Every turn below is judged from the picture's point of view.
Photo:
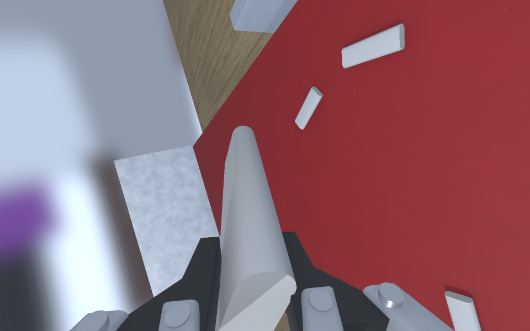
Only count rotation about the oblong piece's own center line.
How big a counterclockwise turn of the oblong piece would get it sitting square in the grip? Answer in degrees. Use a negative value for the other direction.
17
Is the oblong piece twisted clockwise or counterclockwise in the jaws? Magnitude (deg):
clockwise, 17°
